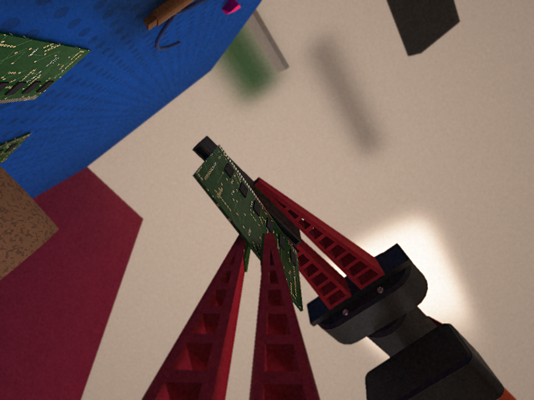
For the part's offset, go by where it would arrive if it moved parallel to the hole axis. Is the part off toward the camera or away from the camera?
away from the camera
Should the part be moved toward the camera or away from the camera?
toward the camera
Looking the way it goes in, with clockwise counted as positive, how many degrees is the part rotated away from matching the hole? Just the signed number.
+10.6
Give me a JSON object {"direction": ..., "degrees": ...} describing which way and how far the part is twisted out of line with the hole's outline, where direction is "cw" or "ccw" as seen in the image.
{"direction": "cw", "degrees": 10.6}
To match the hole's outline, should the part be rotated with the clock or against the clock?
against
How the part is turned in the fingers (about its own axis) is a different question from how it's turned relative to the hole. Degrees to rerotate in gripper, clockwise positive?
+31.1°
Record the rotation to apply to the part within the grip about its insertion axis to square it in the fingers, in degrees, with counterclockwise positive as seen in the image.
-31.1°
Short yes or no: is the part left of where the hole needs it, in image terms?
No
